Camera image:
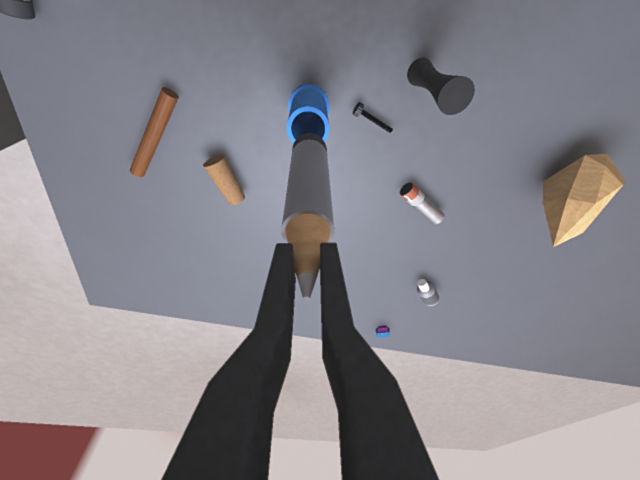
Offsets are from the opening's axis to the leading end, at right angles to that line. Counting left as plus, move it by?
1 mm
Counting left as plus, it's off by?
-1 mm
